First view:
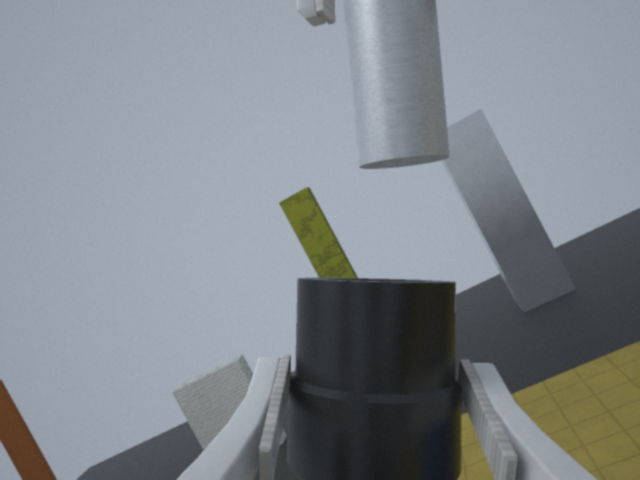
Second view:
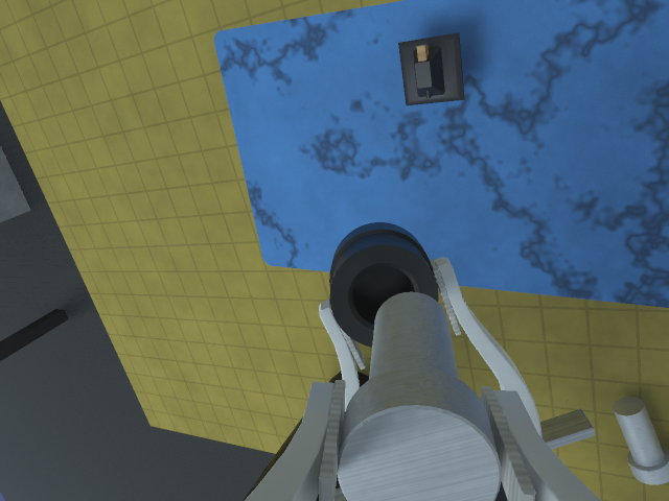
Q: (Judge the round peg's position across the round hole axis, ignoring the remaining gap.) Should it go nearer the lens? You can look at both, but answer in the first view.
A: No
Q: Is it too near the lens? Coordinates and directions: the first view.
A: Yes
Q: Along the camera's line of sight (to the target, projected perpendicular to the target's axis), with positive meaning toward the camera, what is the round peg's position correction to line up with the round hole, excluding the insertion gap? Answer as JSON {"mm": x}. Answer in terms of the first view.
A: {"mm": -2.0}
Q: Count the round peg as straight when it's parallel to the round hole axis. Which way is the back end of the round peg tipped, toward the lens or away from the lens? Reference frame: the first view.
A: Toward the lens
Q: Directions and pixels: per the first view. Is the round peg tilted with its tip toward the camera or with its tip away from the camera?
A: It's tilted 6° with its tip away from the camera.
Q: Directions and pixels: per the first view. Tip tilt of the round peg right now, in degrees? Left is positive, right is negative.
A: -6°
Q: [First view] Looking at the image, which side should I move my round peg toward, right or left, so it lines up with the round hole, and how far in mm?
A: Left, 6.6 mm
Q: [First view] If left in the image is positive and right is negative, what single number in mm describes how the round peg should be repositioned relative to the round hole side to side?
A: +6.6 mm
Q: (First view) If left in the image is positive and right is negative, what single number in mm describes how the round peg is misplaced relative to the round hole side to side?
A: -6.6 mm
